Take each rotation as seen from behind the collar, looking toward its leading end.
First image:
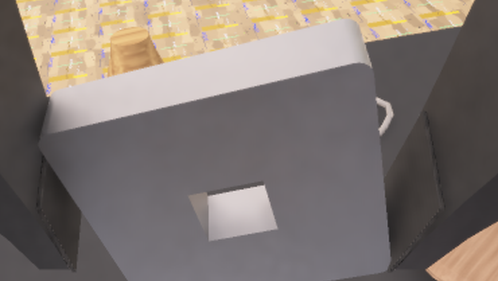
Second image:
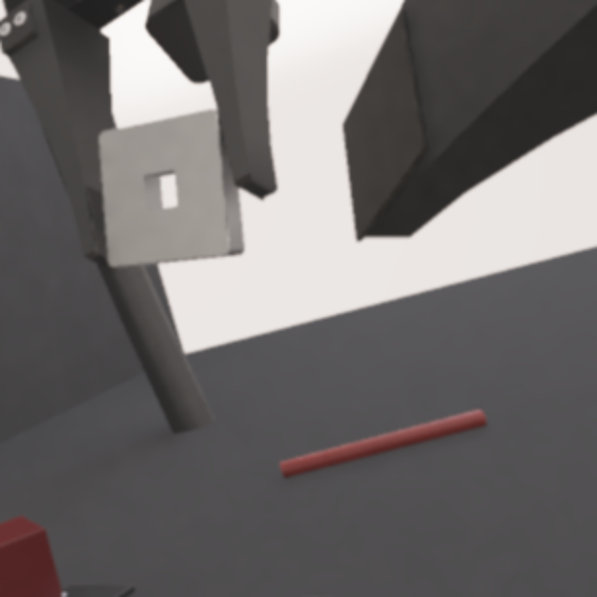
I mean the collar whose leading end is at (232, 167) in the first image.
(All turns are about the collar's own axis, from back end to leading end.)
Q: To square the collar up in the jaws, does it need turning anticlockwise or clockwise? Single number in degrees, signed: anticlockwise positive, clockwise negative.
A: -16
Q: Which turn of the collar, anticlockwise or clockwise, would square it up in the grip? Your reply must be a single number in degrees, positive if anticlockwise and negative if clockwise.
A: -16
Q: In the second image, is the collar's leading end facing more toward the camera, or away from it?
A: toward
